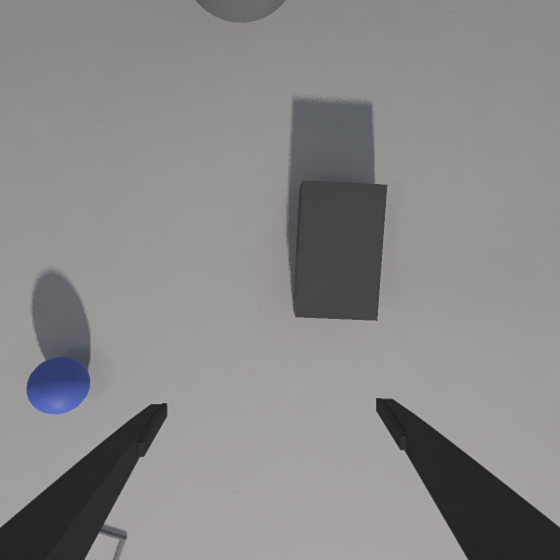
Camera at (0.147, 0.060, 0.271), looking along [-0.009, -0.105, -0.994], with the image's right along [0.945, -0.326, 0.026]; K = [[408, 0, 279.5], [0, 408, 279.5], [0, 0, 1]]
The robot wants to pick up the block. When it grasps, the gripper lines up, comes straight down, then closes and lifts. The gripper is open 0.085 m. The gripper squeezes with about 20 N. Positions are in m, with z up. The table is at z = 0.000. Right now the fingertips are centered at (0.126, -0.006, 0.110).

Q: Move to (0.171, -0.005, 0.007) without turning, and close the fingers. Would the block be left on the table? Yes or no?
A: Yes
